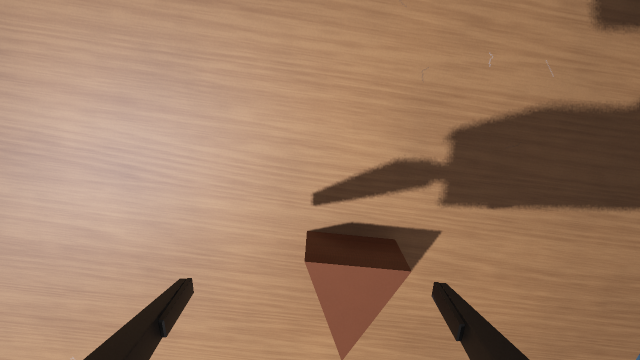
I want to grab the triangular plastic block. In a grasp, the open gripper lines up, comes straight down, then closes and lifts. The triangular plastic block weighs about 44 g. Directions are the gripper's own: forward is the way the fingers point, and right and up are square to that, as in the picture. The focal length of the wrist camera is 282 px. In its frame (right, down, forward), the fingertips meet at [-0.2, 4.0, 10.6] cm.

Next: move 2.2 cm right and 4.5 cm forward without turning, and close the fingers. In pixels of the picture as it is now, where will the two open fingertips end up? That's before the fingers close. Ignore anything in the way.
[270, 229] and [440, 233]

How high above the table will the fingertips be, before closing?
1.3 cm

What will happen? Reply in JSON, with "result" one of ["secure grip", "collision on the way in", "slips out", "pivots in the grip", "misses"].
{"result": "misses"}
